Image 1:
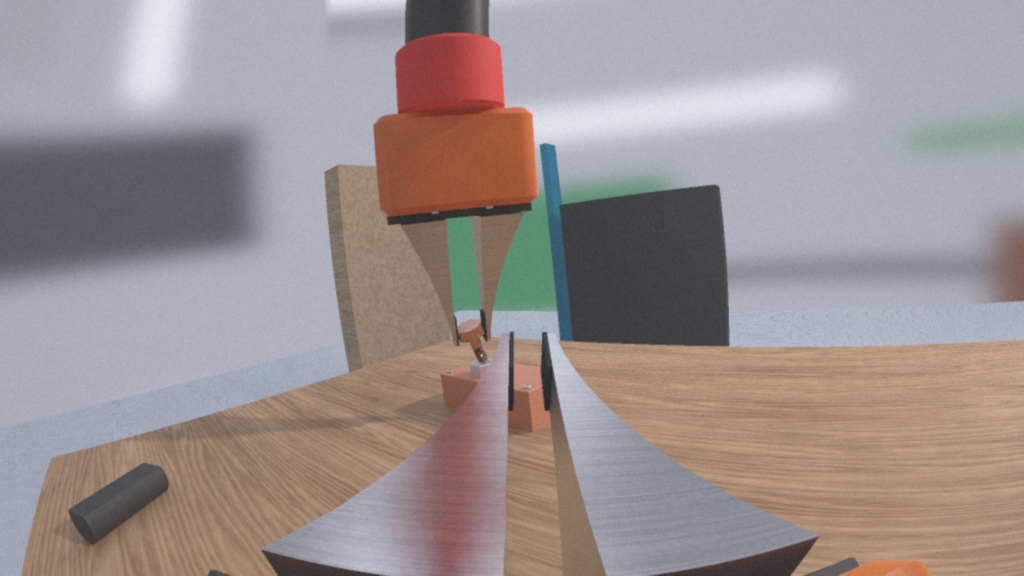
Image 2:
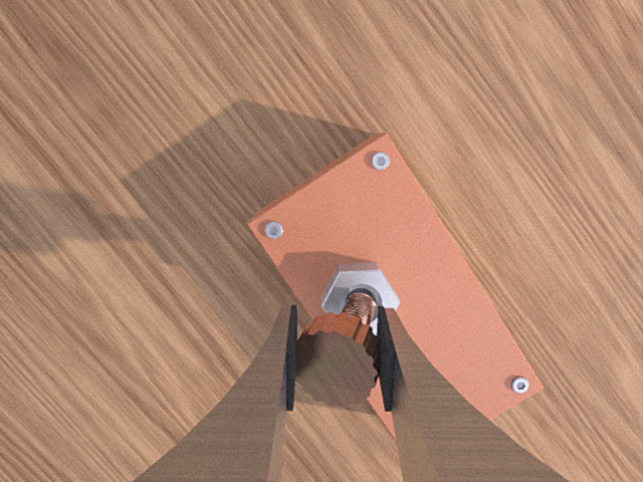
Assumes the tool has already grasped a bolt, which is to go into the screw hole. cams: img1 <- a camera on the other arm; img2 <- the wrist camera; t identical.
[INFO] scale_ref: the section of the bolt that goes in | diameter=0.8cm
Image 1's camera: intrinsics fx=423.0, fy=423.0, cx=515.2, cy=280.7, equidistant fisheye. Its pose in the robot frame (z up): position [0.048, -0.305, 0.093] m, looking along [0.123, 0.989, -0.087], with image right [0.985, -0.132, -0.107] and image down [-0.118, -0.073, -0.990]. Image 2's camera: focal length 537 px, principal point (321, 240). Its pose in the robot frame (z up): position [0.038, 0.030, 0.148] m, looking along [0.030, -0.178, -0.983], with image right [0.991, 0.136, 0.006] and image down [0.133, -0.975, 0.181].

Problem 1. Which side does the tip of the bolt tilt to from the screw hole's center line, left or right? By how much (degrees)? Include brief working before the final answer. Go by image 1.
Tip at (483, 359)
20 mm back along its center line: (472, 336)
If it were straight, that would be at (479, 332)
The difference has a component of 7.0 px left
At about 1.42 px/mm, that's 7.0 / 1.42 = 4.9 mm
Its rear end leans asin(4.9 / 20) = 14° that way, so its tip points right
=> Right, 14 degrees
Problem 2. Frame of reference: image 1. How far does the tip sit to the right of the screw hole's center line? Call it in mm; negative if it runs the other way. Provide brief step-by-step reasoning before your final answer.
Tip at (483, 359), screw hole at (483, 361)
Gap along the axis ≈ 1.4 mm
Pushed straight in, it lands at (483, 361)
Its miss has a component of 0.1 px left
Scale that way ≈ 1.39 px/mm
Offset = 0.1 / 1.39 = 0.1 mm
=> -0.1
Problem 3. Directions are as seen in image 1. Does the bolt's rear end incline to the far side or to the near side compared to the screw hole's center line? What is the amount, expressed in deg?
Near side, 14 degrees
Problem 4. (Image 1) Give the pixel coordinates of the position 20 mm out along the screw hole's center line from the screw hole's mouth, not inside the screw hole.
(479, 334)
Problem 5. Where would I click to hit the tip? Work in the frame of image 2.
(361, 305)
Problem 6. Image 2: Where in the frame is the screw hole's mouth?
(361, 304)
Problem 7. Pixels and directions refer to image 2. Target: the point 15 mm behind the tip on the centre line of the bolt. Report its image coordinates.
(347, 335)
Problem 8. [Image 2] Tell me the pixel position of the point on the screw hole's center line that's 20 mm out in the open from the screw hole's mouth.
(367, 330)
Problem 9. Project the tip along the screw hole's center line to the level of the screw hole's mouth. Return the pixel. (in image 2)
(360, 304)
